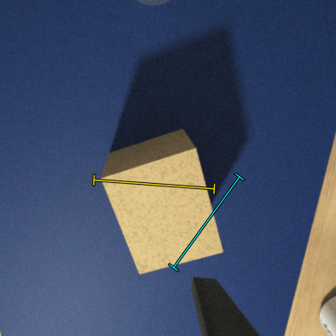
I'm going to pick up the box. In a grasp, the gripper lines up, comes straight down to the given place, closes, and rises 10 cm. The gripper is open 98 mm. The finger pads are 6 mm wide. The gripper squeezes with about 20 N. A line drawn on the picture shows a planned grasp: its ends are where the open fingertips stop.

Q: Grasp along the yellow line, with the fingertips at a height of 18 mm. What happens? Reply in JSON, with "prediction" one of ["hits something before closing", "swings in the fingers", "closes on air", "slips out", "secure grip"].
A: {"prediction": "secure grip"}
